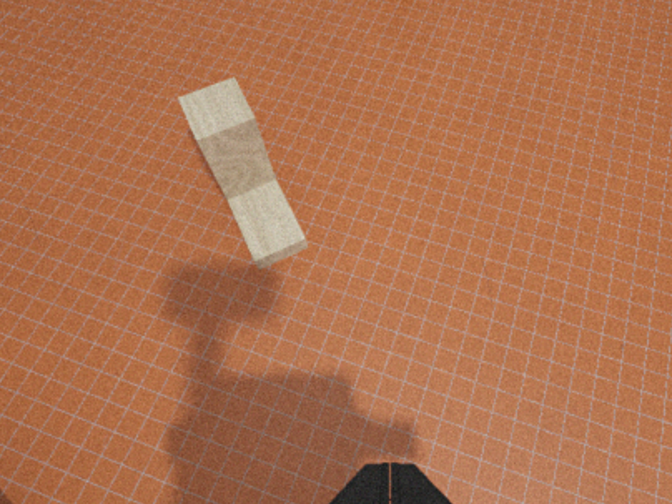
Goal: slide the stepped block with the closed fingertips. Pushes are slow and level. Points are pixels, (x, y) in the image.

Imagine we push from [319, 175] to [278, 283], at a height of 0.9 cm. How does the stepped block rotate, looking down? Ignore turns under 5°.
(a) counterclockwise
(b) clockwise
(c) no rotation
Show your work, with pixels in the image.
In the image, it goes mostly down.
The center of mass is at [240, 163]. Projected to the push's height, it's at [248, 181].
The push's line passes right of the center of mass.
Pushing down, right of the center of mass, turns it clockwise.
Answer: b
